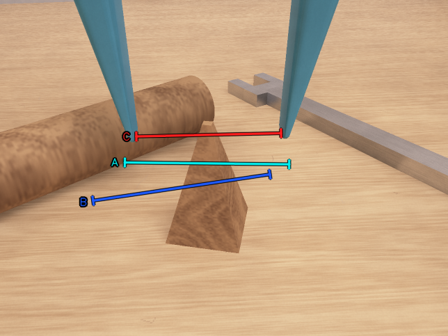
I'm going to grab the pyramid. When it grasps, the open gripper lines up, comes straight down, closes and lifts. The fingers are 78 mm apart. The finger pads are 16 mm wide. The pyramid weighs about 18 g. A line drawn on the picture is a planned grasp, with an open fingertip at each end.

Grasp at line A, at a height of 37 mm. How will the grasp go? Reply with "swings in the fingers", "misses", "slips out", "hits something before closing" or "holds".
holds
